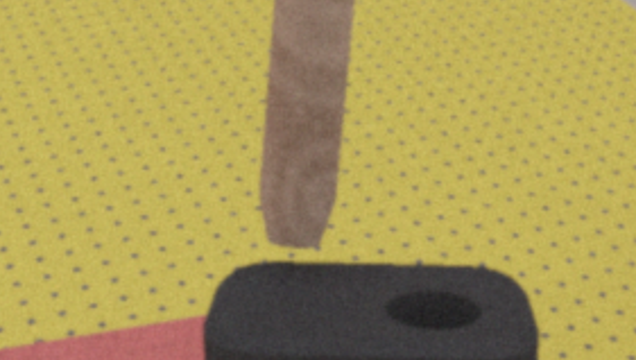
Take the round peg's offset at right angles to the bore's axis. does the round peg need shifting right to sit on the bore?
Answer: yes
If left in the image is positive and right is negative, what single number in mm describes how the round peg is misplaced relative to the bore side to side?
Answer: +15.0 mm
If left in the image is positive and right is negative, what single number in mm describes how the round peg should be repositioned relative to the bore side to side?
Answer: -15.0 mm
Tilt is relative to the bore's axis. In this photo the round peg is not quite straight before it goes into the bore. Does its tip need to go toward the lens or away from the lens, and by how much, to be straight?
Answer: Away from the lens, 7°
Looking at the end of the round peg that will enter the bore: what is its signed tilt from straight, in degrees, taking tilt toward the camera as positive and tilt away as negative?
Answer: 7°
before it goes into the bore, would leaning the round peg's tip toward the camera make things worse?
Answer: yes
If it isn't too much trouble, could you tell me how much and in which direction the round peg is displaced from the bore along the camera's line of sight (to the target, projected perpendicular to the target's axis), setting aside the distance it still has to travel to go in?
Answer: 10.0 mm away from the camera
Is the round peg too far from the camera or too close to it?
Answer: Too far from the camera, by 10.0 mm.
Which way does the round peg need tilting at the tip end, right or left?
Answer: Right
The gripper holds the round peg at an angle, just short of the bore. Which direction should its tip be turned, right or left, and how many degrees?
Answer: Right, 4 degrees
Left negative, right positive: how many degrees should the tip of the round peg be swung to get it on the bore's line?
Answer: 4°
